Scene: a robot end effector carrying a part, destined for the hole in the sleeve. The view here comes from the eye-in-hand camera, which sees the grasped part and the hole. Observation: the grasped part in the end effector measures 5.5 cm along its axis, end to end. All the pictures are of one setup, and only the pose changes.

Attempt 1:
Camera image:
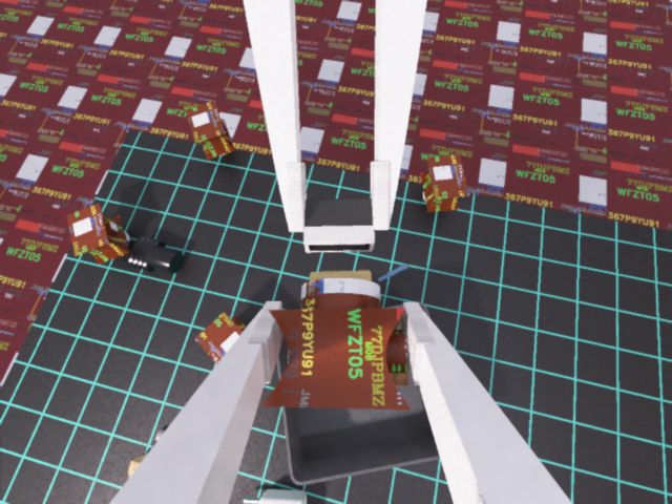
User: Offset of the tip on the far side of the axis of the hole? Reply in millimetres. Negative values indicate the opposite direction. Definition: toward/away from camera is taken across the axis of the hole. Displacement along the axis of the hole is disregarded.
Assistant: 3.4
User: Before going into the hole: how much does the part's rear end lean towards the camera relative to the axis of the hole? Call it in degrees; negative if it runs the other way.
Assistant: -2
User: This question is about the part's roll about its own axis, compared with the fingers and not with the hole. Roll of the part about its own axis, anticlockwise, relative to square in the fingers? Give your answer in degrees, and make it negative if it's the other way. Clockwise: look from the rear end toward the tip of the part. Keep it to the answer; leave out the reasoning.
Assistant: 7
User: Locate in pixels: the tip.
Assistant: x=340, y=273
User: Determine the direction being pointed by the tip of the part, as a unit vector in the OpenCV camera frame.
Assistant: [0.01, -0.94, 0.35]
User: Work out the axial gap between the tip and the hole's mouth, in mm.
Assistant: 11.4

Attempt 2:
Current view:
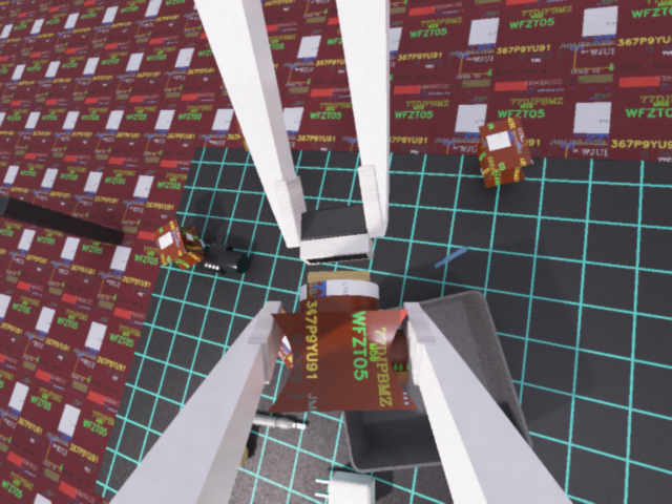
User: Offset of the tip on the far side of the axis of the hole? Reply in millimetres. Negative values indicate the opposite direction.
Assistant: 2.2
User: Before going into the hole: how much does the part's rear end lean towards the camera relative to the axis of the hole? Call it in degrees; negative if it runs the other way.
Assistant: -1
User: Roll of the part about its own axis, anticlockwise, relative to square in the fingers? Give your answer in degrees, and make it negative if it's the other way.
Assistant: 0
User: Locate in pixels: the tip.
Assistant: x=338, y=272
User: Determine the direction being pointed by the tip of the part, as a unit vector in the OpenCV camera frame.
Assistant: [-0.03, -0.95, 0.30]
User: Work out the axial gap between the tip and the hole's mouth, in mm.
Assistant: 6.1

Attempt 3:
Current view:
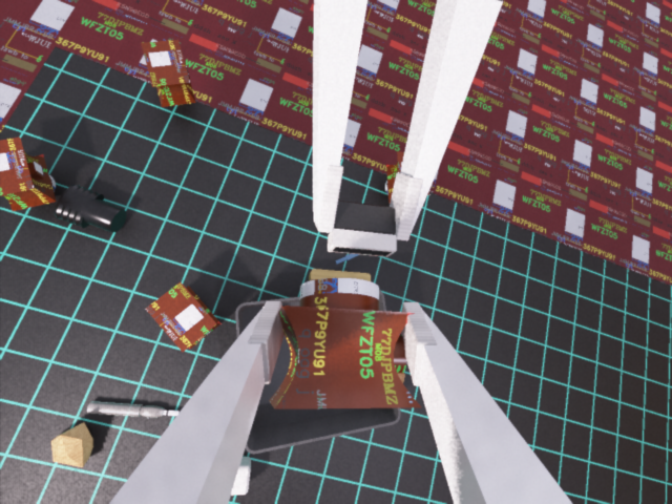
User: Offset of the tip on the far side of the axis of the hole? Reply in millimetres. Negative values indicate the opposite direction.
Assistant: -6.8
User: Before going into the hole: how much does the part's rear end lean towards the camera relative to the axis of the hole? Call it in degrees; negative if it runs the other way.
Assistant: 4
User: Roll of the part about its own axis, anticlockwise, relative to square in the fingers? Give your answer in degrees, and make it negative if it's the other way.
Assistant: -15
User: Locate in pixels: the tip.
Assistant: x=339, y=273
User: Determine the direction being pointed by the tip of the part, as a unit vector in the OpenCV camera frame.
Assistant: [0.01, -0.94, 0.35]
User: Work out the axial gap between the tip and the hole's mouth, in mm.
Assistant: 12.5

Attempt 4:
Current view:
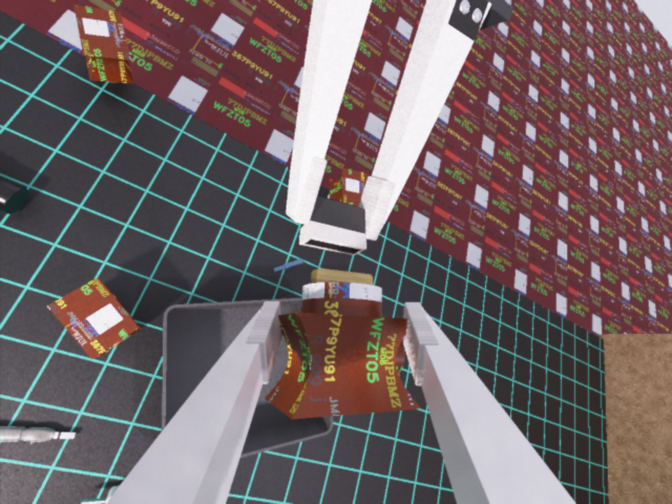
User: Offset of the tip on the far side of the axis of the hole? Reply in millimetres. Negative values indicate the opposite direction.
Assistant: -9.5
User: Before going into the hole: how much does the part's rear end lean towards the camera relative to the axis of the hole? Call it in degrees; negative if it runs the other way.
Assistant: -6
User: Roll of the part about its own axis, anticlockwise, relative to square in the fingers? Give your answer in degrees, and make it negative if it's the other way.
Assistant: -26
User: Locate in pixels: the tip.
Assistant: x=342, y=272
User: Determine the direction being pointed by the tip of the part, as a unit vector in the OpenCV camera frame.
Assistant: [0.03, -0.97, 0.24]
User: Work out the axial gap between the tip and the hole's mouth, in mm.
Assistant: 16.2

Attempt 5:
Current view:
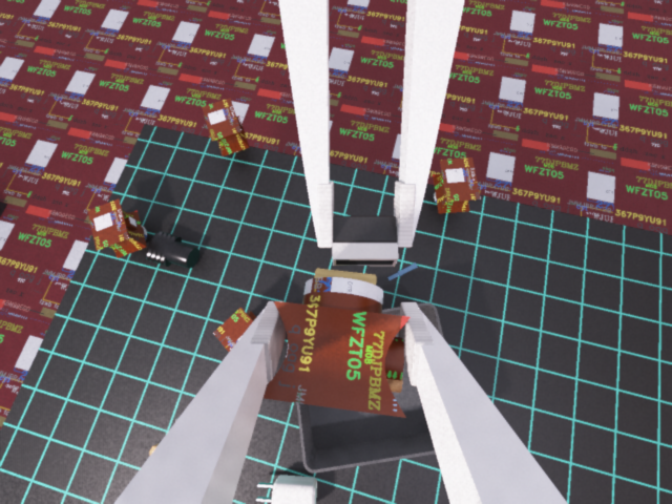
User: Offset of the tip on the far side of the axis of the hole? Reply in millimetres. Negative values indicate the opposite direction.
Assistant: -10.2
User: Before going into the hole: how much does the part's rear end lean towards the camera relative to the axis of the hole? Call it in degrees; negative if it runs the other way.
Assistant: 0
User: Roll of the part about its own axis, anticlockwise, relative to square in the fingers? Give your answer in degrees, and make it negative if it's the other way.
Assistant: 0
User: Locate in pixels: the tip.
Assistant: x=346, y=273
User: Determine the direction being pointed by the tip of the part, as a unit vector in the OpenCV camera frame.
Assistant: [0.12, -0.93, 0.35]
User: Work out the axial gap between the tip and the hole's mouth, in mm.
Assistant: 8.6

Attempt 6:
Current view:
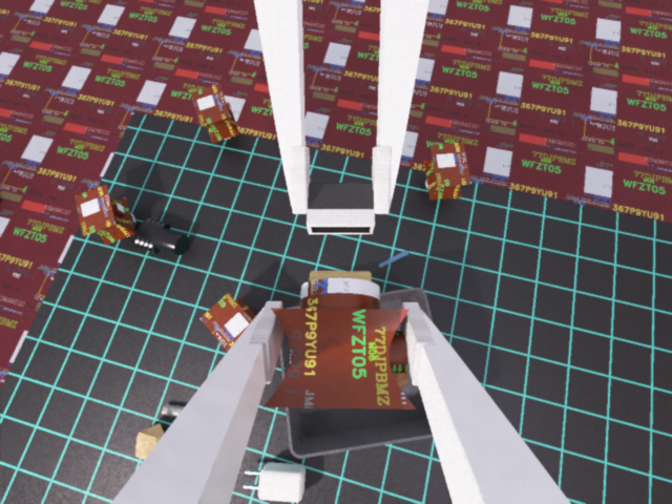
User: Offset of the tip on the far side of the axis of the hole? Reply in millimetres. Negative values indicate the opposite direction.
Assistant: 0.0
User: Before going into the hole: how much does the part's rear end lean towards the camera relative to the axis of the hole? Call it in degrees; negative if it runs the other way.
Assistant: 0
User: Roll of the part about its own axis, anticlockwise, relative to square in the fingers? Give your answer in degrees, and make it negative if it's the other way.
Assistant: 0
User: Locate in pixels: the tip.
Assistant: x=340, y=273
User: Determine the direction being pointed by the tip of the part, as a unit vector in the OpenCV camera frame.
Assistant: [0.01, -0.94, 0.35]
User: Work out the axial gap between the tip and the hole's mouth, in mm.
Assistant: 21.8
